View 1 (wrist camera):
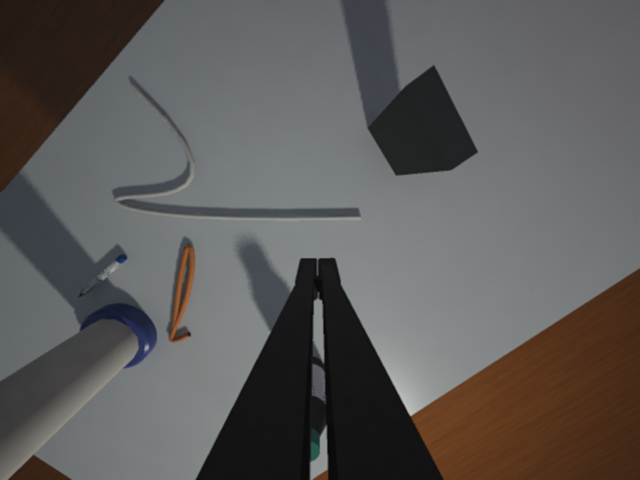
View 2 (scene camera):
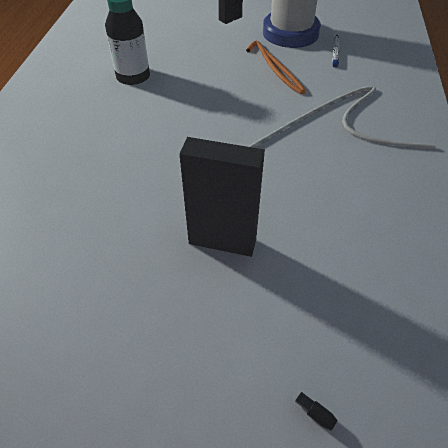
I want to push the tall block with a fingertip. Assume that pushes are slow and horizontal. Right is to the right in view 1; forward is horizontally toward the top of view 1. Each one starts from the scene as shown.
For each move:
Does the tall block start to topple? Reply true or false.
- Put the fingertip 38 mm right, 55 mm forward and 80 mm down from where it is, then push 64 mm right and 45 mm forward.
true
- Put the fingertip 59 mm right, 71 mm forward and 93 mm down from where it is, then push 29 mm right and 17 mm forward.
true
